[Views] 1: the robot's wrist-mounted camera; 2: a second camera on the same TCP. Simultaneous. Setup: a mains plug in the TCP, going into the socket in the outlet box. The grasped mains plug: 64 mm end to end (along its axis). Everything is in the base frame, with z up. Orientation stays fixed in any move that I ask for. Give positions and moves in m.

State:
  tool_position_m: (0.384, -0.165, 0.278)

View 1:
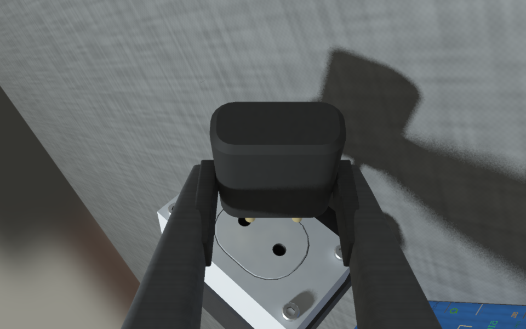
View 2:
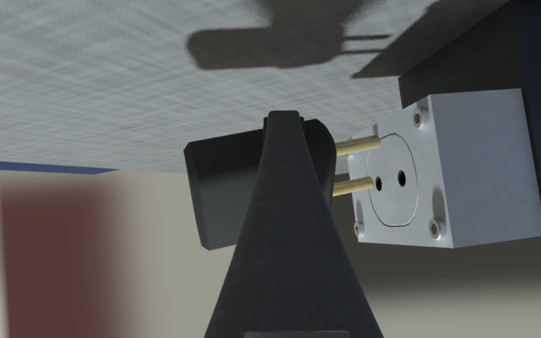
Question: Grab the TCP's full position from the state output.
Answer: (0.384, -0.165, 0.278)

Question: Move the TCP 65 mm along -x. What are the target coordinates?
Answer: (0.319, -0.165, 0.278)
